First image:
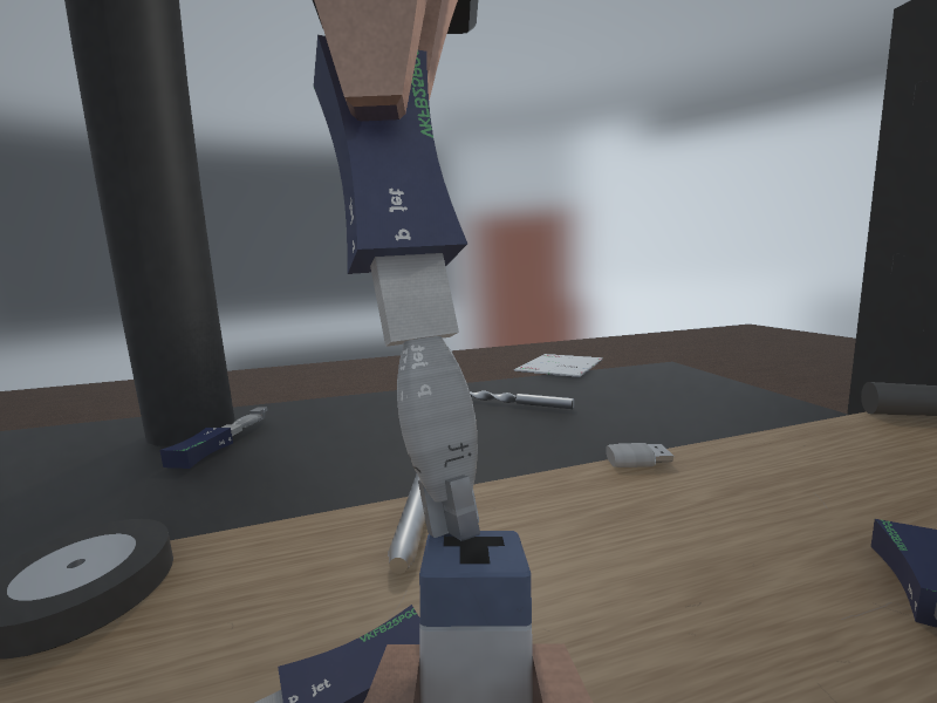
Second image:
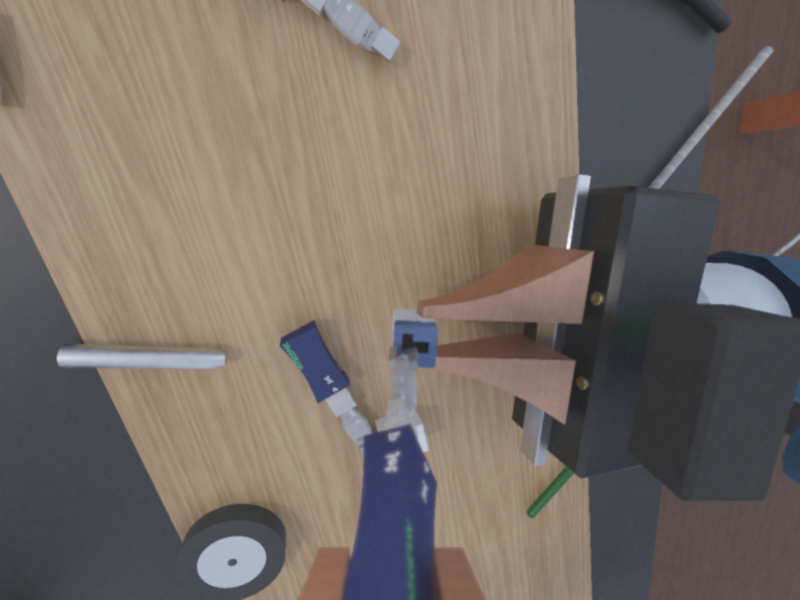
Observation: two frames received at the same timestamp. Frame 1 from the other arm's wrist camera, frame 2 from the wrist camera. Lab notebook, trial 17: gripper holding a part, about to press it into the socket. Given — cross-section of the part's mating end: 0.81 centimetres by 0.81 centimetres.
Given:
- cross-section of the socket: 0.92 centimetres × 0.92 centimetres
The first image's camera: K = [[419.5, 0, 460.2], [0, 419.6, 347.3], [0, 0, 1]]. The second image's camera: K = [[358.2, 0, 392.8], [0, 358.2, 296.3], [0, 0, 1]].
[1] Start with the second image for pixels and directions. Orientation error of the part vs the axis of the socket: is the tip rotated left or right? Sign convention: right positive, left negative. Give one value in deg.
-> 6

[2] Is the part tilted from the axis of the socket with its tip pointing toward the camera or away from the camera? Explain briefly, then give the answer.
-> Tip at (405, 353)
50 mm back along its center line: (400, 482)
If it were straight, that would be at (418, 443)
The difference has a component of 38.7 px away from the camera
At about 4.42 px/mm, that's 38.7 / 4.42 = 8.8 mm
Its tail end leans asin(8.8 / 50) = 10° that way, so its tip points toward the camera
=> Toward

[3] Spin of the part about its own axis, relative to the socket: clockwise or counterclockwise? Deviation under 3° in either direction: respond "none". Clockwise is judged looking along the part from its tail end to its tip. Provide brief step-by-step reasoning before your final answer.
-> Across its tip, its midline runs from (394, 356) to (416, 350)
Matched to the socket, that would run from (394, 352) to (417, 354)
So it's rolled about 24° counterclockwise
=> Counterclockwise

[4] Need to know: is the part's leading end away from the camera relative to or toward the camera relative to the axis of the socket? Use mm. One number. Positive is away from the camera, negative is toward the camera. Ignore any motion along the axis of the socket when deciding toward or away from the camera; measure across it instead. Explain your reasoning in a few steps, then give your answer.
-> The second image: tip at (405, 353), socket at (415, 347)
The first image: tip at (460, 532), socket at (474, 549)
Let g be the gap along the axis, d the offset away from the second image's camera, and s the offset to the right in the second image
s ≈ -3.5 mm
In the second image it looks 1.4 mm out along the axis: 0.34 g + 0.94 d + 0.04 s = 1.4
In the first image it looks 2.4 mm out along the axis: 0.92 g - 0.1 d - 0.38 s = 2.4
Solving: g = 1.3 mm, d = 1.2 mm
=> 1.2

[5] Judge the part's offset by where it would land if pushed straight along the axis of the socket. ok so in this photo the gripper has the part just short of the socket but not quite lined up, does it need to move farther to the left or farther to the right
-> farther to the right

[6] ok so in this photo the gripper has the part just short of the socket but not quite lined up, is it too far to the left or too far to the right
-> too far to the left
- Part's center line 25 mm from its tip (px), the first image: (429, 373)
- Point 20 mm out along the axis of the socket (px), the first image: (472, 412)
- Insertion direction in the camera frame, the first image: [0.01, 1.00, -0.04]
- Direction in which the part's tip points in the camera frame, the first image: [0.20, 0.97, -0.10]
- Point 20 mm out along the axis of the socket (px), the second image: (420, 371)
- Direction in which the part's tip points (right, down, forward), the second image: [0.05, -0.38, 0.92]
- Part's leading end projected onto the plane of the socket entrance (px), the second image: (405, 352)
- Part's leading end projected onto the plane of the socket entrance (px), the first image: (460, 540)

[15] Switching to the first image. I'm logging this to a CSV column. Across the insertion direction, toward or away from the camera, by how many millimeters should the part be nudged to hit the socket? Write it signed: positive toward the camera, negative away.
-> 3.2

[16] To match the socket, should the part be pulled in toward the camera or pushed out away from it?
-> Pulled in

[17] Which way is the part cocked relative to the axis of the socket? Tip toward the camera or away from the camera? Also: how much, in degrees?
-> 3° toward

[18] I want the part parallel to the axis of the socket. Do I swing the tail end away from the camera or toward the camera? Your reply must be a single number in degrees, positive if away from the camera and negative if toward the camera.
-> -3
